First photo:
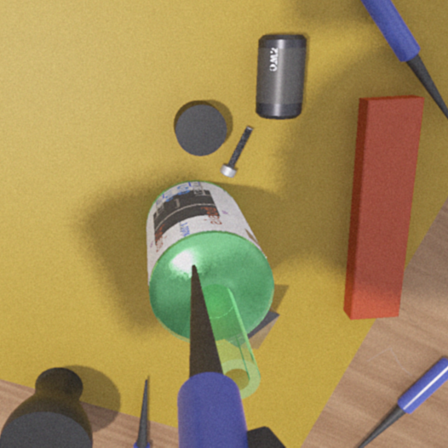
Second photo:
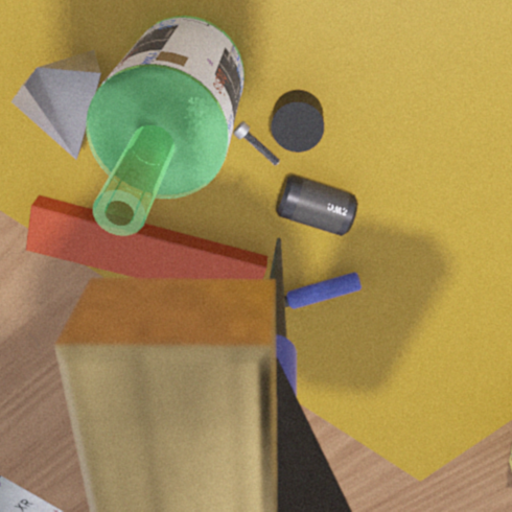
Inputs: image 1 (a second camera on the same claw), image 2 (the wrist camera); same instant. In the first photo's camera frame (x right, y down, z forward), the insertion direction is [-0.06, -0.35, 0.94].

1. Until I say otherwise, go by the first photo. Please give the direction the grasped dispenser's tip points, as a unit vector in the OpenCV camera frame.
[-0.01, -0.37, 0.93]
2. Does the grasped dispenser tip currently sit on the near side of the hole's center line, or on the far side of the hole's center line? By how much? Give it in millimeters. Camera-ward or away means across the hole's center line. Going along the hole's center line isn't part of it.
42.9 mm to the near side
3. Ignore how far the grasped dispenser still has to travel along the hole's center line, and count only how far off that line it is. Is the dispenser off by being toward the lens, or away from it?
Toward the lens, 42.9 mm.
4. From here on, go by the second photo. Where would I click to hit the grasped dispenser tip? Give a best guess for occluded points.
[278, 239]
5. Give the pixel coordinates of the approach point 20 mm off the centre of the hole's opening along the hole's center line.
[99, 253]
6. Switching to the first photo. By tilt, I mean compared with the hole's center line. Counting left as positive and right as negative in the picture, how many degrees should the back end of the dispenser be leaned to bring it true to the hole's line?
-2.7°
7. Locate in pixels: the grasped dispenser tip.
[193, 266]
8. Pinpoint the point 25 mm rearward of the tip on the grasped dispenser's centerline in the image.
[200, 324]
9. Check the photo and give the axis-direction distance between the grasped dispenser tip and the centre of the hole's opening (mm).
11.2
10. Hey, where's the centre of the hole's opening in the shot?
[236, 379]
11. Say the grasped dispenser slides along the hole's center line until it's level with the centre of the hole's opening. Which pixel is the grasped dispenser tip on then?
[189, 248]
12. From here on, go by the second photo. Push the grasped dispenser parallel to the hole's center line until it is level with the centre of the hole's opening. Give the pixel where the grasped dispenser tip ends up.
[280, 218]
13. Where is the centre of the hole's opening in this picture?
[119, 213]
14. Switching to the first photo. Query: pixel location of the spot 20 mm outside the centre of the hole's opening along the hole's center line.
[249, 430]
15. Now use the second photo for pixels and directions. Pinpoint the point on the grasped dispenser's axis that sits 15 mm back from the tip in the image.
[276, 270]
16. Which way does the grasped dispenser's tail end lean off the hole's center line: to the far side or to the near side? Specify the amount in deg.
2.6° to the near side
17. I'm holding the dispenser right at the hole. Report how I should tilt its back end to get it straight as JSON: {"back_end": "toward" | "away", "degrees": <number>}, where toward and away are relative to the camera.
{"back_end": "away", "degrees": 2.6}
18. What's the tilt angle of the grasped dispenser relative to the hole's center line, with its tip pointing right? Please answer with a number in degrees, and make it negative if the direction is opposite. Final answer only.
0.8
